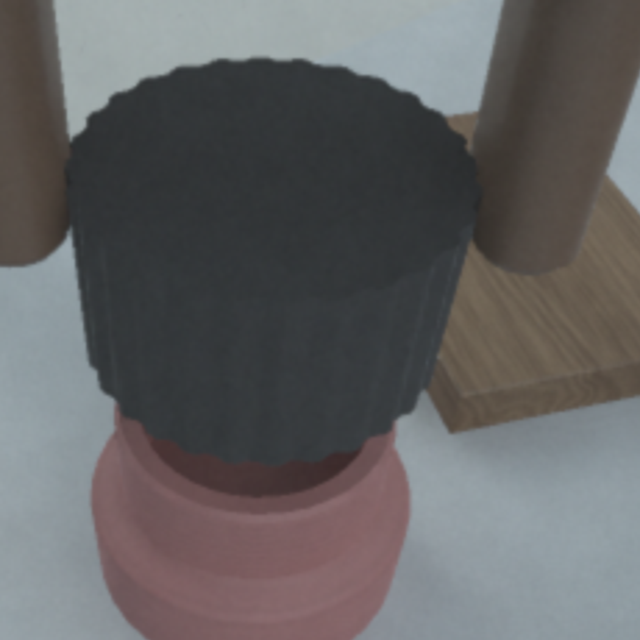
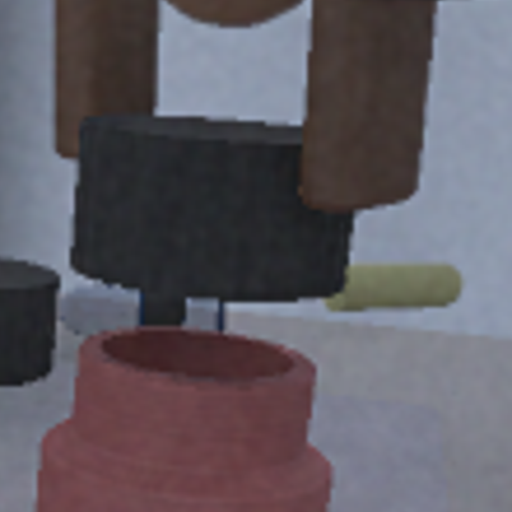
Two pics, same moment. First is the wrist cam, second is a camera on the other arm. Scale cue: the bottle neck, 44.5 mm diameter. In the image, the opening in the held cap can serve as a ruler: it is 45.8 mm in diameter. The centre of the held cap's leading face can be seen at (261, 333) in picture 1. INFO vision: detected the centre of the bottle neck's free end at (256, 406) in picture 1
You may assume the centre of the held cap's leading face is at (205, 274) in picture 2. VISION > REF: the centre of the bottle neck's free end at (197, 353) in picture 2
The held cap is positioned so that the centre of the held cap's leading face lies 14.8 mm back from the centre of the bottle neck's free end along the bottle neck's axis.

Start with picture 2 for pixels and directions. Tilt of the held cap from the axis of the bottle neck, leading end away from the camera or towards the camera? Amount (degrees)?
0 degrees
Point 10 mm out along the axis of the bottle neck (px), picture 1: (259, 358)
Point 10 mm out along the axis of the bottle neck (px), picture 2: (203, 300)
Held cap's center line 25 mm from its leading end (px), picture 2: (220, 134)
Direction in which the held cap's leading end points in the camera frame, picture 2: [-0.06, 0.94, 0.33]
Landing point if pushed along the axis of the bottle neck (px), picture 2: (196, 353)
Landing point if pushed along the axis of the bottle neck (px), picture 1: (256, 406)
